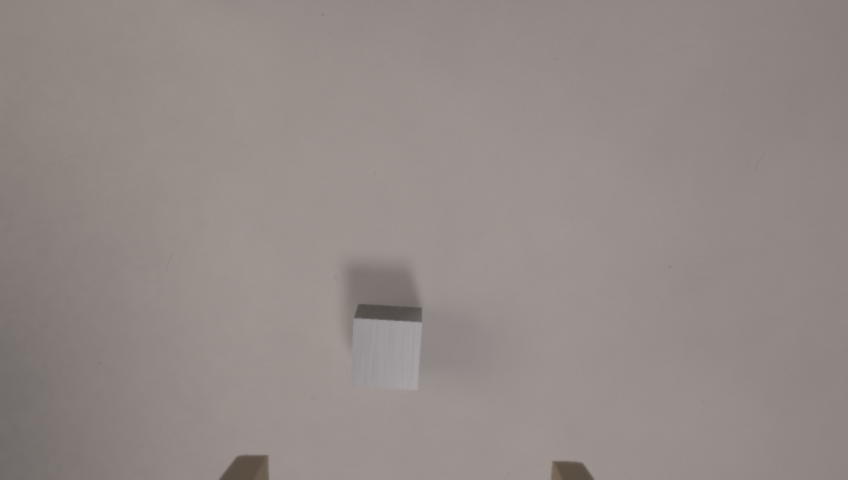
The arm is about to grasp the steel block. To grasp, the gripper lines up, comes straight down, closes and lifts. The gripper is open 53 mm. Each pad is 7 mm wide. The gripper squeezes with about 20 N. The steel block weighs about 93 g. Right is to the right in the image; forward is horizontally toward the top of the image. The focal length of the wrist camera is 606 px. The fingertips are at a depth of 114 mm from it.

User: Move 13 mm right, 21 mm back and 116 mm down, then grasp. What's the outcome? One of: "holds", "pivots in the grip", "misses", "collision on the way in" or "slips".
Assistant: collision on the way in

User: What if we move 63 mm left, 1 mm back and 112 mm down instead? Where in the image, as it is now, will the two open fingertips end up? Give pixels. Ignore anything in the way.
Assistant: (170, 303) and (315, 306)

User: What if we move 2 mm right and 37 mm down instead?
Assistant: (312, 385) and (527, 390)

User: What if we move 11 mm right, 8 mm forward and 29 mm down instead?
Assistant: (346, 365) and (573, 370)
